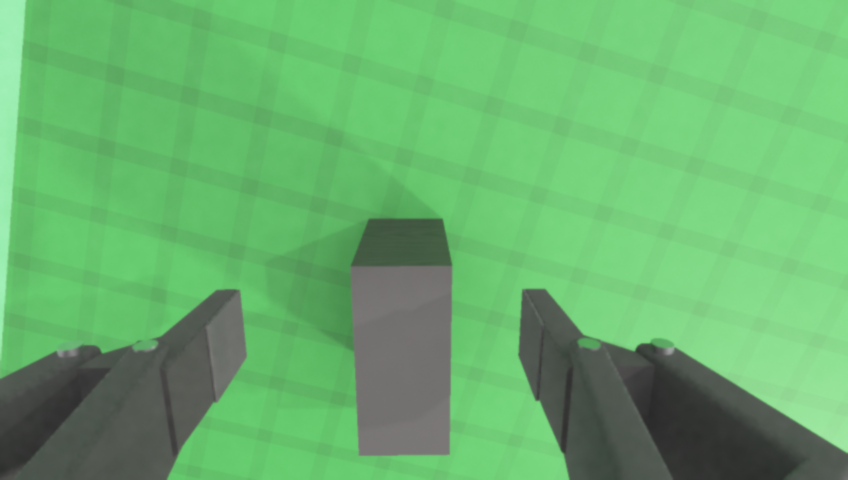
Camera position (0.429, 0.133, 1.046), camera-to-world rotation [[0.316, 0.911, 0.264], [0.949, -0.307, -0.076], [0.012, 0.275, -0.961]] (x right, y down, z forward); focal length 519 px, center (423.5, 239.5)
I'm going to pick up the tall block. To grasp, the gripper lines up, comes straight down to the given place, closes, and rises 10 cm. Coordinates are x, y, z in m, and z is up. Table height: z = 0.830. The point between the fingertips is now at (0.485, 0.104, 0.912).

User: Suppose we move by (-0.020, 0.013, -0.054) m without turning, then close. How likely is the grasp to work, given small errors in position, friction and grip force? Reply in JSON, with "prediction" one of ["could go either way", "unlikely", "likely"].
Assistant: {"prediction": "unlikely"}
